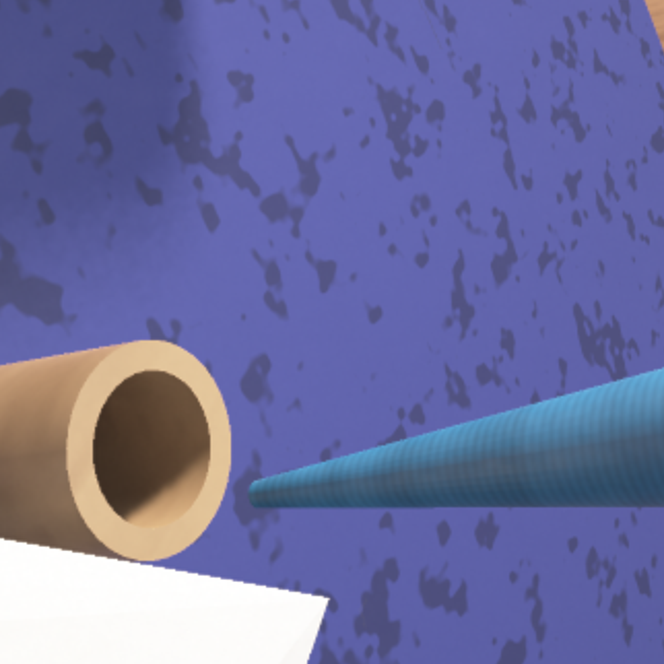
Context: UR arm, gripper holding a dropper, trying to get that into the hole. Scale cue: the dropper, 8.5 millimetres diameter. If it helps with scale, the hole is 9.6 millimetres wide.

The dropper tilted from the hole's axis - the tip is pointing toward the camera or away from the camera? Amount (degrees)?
5 deg toward

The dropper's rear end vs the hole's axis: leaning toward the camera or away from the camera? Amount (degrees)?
5 deg away

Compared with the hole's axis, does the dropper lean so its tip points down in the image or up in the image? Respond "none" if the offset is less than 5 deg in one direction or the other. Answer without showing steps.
none

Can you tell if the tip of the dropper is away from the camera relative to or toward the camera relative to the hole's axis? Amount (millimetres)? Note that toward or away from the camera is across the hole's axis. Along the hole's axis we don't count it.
4.6 mm away
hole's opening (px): (154, 447)
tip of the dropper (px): (256, 494)
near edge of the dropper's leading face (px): (248, 495)
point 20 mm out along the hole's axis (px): (418, 411)
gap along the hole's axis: 3.8 mm
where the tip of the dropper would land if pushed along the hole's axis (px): (211, 499)
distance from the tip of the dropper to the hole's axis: 5.9 mm
